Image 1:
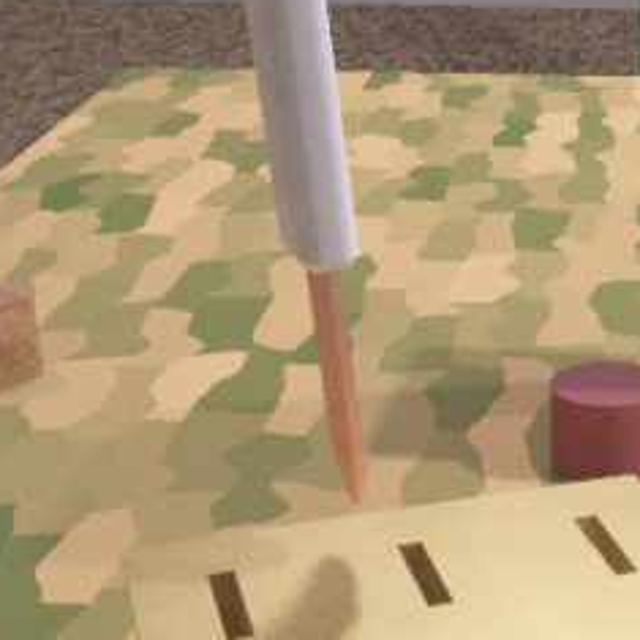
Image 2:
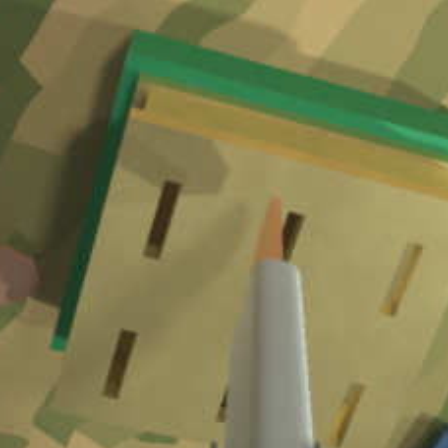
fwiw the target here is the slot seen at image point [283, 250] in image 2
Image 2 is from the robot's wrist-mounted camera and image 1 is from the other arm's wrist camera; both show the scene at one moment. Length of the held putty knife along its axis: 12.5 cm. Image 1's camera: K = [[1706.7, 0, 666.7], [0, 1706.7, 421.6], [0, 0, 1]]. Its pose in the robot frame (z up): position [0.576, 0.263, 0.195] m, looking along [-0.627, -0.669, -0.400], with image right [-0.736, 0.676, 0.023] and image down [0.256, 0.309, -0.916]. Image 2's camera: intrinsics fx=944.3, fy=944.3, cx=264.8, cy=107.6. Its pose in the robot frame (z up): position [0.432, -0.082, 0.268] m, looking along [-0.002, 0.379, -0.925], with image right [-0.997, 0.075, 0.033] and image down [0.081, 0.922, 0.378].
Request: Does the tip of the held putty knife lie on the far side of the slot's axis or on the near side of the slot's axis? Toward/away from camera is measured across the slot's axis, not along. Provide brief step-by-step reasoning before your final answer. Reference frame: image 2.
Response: Image 2: leading end at (264, 222), slot at (283, 250)
Image 1: leading end at (354, 499), slot at (424, 573)
Let g be the gap along the axis, d the offset away from image 2's camera, and s the offset to the right in image 2
s ≈ -4.2 mm
In image 2 it looks -7.3 mm out along the axis: 0.51 g + 0.86 d + 0.01 s = -7.3
In image 1 it looks 13.4 mm out along the axis: 0.88 g - 0.4 d + 0.27 s = 13.4
Solving: g = 10.0 mm, d = -14.4 mm
Answer: Near side
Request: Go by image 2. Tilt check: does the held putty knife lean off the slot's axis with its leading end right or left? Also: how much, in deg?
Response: 1° right
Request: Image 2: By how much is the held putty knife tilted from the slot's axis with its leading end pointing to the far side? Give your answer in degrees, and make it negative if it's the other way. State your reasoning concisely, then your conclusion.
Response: Leading end at (264, 222)
50 mm back along its center line: (264, 324)
If it were straight, that would be at (273, 347)
The difference has a component of 22.5 px to the near side
At about 4.26 px/mm, that's 22.5 / 4.26 = 5.3 mm
Its back end leans asin(5.3 / 50) = 6° that way, so its leading end points to the far side
Answer: 6
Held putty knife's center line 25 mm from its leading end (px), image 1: (335, 362)
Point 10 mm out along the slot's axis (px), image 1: (422, 521)
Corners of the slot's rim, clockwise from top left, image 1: (396, 545), (421, 541), (455, 602), (428, 607)
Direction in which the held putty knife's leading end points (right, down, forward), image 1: [0.07, 0.94, 0.34]
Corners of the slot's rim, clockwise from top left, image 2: (288, 211), (305, 215), (279, 289), (262, 285)
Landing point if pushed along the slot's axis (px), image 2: (263, 203)
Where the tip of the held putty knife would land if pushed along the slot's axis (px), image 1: (357, 550)
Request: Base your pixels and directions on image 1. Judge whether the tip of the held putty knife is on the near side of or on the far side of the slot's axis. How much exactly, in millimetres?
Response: 9.8 mm to the far side
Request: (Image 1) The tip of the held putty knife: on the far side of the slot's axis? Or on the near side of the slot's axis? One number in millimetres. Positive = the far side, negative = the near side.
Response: 9.8
